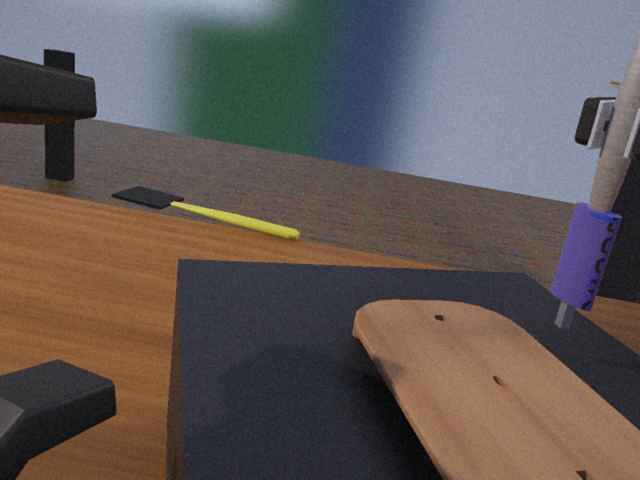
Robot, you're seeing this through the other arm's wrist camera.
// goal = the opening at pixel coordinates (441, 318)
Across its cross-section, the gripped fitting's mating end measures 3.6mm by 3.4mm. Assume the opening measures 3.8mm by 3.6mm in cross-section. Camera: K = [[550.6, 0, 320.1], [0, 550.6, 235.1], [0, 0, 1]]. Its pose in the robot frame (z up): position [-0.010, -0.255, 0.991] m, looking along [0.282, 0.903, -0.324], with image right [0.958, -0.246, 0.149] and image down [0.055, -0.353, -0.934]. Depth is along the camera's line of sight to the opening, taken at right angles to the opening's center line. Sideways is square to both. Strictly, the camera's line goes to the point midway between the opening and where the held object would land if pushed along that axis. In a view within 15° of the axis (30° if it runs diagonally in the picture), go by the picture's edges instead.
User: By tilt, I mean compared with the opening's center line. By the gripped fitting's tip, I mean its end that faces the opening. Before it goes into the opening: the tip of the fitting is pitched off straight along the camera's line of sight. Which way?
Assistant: Away from the lens
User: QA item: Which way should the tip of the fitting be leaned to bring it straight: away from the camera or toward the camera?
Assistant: The tip should be leaned 5° toward the camera.
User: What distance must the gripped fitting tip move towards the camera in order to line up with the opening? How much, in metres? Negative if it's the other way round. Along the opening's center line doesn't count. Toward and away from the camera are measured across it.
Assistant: 0.0172
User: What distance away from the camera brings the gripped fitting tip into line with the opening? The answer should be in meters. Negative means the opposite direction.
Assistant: -0.0172
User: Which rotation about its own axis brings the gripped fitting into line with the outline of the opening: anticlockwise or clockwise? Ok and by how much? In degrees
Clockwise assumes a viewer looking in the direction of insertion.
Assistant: Unclear from this view: probably between 30° clockwise and 1° anticlockwise. I'd look again from closer, or from another side.
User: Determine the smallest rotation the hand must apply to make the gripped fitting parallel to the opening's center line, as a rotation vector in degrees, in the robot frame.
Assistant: [-3, 4, 0]
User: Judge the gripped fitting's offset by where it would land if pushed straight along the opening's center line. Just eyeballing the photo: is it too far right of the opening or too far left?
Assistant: It's too far right.
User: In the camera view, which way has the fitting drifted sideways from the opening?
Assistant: To the right
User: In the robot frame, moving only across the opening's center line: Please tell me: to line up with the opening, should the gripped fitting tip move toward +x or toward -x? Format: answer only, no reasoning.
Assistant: -x
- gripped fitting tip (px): [562, 325]
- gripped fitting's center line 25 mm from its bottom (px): [590, 235]
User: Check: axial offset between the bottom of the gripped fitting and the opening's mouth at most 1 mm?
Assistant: yes
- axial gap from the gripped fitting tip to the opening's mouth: 0.0003 m
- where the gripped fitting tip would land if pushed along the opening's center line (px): [561, 326]
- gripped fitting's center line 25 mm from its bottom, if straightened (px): [592, 233]
